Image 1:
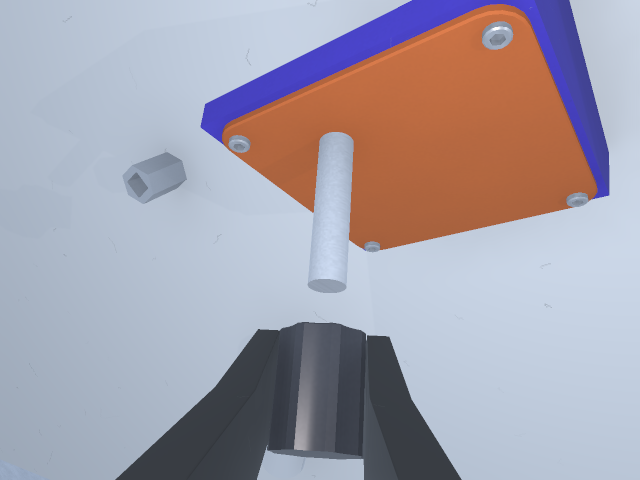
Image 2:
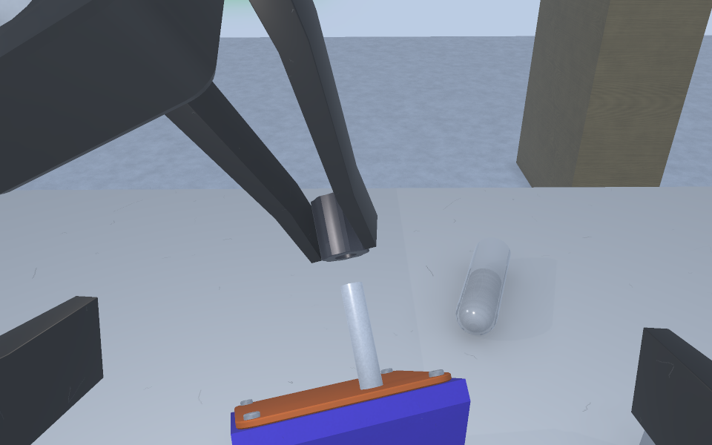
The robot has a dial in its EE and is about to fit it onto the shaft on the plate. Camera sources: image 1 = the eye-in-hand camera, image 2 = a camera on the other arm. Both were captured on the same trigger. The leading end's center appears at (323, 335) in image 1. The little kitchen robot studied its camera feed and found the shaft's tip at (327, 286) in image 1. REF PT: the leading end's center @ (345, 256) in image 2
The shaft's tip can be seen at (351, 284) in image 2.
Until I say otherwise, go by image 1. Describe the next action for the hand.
It's lined up and straight, so slide it straight on.
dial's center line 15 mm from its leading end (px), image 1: (318, 409)
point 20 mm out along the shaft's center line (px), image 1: (320, 378)
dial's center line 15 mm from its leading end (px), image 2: (338, 218)
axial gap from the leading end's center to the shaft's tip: 11 mm
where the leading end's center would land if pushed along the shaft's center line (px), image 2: (351, 284)
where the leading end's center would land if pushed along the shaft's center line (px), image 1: (326, 286)

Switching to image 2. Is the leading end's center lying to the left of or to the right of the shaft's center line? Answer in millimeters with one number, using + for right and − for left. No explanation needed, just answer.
0
